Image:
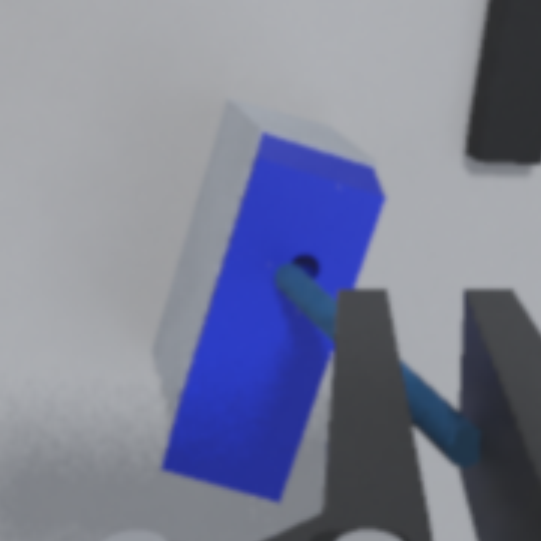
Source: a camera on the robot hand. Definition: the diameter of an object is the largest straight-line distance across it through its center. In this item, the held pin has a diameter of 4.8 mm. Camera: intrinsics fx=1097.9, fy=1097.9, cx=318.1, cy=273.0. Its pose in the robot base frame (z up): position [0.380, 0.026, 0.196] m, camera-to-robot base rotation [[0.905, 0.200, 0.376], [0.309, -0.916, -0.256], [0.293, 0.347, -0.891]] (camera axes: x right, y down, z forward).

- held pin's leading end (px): (288, 276)
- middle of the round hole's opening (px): (304, 268)
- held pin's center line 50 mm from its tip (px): (398, 382)
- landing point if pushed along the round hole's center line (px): (288, 273)
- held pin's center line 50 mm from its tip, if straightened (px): (287, 392)

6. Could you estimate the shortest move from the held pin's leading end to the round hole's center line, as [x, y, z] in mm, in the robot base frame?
[2.3, 1.7, 0.7]

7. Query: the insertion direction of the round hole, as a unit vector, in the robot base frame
[0.28, 0.00, -0.96]

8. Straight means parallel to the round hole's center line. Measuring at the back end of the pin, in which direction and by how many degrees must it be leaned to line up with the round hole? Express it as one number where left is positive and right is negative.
+16°

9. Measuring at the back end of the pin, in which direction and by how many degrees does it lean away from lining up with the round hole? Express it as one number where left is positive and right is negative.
-16°
